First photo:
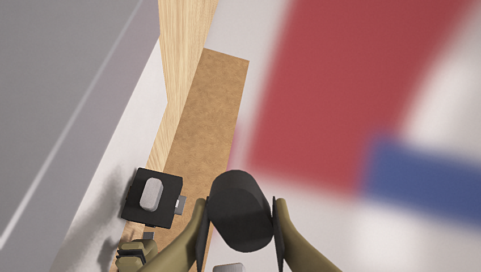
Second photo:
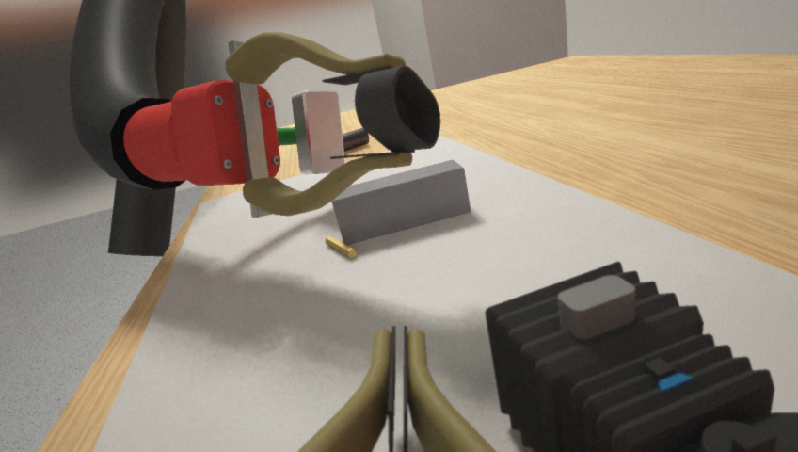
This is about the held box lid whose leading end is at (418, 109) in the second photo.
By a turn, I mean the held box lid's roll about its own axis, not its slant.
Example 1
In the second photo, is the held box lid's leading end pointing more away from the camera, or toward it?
Toward

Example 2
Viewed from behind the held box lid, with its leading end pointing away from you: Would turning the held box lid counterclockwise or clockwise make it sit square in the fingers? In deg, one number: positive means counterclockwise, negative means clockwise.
-28
